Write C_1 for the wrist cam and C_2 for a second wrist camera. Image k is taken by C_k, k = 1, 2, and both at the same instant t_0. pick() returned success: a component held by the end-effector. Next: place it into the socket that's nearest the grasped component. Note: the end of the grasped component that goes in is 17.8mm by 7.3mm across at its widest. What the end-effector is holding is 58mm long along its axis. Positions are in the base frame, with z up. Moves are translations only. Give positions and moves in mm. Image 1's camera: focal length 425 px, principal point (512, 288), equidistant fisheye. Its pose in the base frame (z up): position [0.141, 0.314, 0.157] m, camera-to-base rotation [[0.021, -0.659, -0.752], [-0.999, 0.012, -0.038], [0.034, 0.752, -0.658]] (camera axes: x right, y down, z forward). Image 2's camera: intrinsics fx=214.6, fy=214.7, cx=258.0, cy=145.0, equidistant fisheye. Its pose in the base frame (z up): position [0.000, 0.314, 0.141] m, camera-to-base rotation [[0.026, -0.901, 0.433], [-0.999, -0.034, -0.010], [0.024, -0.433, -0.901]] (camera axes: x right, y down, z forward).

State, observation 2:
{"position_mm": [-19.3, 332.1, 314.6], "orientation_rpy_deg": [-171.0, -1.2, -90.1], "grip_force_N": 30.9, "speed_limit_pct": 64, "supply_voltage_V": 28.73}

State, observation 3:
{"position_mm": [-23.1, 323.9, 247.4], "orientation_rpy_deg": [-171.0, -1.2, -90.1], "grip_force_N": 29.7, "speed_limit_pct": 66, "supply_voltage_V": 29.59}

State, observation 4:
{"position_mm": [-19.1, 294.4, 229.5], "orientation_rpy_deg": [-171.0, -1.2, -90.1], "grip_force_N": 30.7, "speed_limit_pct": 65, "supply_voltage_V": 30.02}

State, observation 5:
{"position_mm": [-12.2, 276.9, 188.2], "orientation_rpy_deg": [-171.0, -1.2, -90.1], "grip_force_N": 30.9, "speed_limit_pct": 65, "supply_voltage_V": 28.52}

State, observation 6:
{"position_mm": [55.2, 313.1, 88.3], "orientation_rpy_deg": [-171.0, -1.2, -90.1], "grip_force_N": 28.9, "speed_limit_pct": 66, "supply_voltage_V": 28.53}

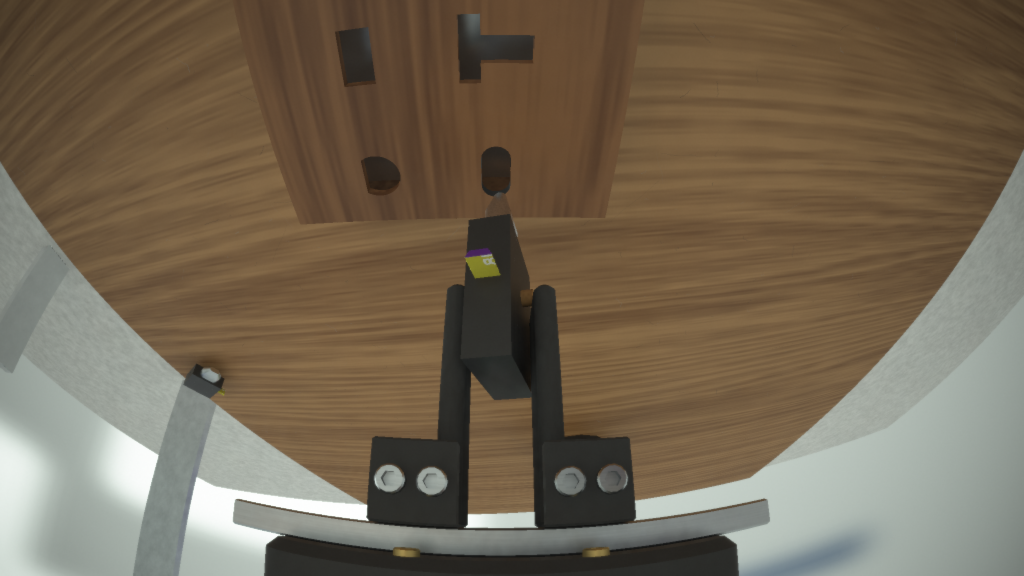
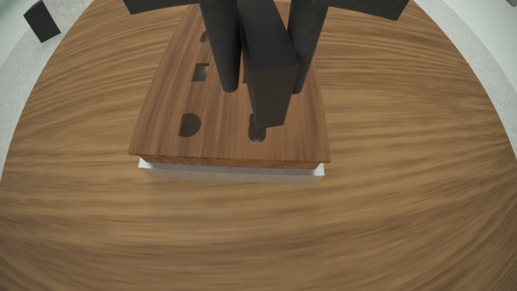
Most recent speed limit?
66%

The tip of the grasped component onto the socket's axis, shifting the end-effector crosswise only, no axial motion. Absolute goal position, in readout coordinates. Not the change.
[56.7, 314.9, 88.3]
